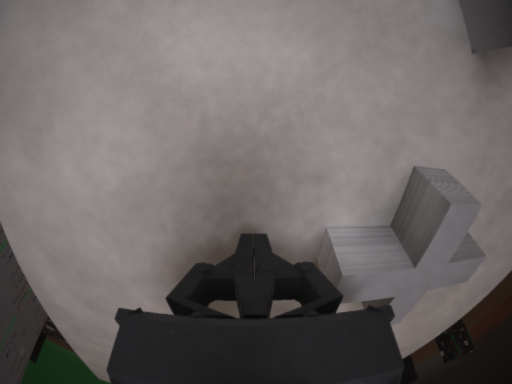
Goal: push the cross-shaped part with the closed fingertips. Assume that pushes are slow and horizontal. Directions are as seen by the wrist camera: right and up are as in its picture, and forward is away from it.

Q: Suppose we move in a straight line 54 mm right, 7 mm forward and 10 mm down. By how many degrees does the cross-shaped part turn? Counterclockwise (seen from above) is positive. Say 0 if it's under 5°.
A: 0
